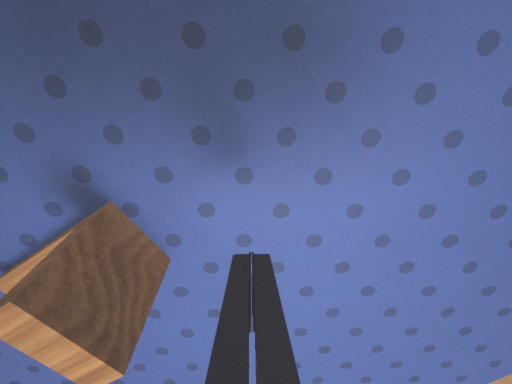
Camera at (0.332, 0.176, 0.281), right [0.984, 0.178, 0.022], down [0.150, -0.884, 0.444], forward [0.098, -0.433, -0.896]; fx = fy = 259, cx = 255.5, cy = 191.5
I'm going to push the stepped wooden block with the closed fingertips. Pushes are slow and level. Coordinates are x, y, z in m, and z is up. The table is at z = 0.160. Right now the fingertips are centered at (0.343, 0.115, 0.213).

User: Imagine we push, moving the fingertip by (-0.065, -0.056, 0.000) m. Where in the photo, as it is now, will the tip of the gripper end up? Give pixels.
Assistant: (73, 348)

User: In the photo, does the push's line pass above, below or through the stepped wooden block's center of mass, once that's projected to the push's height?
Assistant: Below it

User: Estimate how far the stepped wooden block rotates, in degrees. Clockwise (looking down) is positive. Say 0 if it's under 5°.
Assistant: 28

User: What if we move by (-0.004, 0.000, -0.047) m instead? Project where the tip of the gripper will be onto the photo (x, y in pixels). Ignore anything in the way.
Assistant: (244, 197)

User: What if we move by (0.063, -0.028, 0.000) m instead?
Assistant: (390, 333)

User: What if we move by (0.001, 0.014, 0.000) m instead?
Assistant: (260, 228)

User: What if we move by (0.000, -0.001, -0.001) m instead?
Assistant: (251, 262)
